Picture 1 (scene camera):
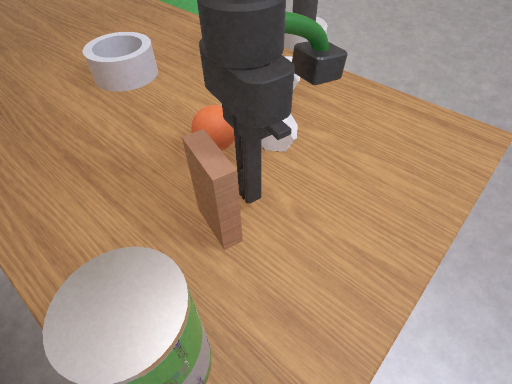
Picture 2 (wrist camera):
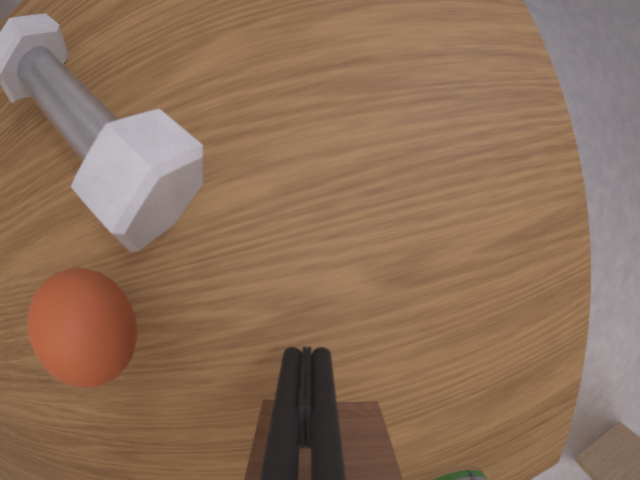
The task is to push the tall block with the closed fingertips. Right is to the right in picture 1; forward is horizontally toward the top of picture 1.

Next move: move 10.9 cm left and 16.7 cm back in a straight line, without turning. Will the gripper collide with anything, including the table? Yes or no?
Yes
